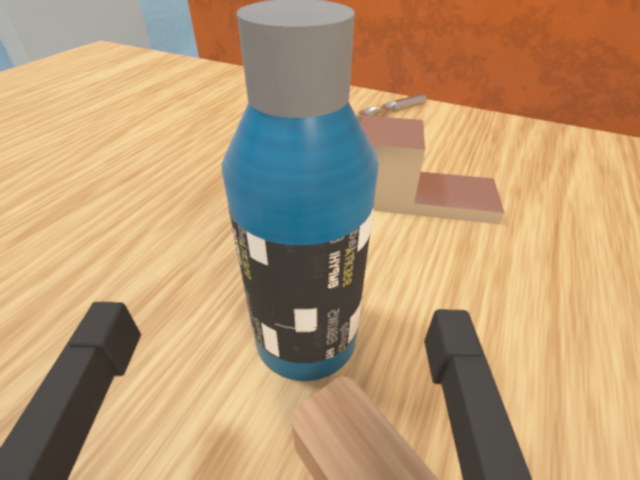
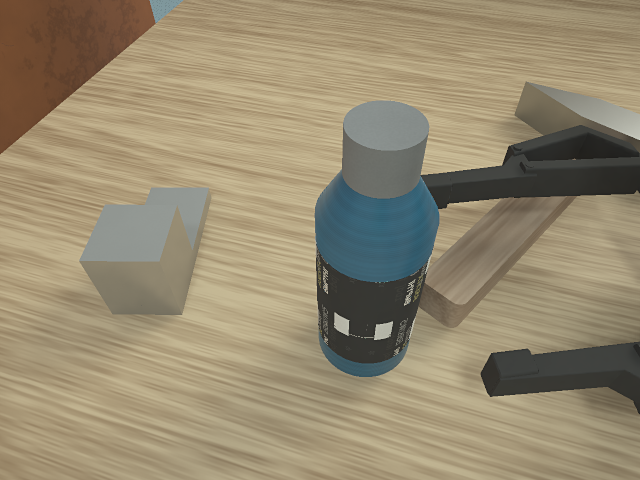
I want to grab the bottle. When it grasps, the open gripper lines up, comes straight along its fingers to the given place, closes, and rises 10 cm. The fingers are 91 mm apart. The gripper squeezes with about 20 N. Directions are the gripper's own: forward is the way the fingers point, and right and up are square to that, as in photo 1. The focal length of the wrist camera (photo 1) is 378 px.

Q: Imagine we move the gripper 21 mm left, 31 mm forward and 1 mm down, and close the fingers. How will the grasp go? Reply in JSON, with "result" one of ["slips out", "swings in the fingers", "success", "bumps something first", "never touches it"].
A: {"result": "bumps something first"}

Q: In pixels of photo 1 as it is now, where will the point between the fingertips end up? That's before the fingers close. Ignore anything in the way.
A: (231, 253)

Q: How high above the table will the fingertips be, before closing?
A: 57 mm

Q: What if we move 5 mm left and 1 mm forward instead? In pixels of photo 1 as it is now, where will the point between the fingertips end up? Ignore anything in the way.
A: (265, 320)

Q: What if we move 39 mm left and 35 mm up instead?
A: (116, 235)

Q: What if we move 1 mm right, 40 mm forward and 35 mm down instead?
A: (296, 294)

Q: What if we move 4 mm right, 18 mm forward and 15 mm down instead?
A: (299, 306)

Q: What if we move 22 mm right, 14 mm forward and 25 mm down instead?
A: (345, 332)

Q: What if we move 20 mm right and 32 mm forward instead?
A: (341, 251)

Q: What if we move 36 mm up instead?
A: (271, 236)
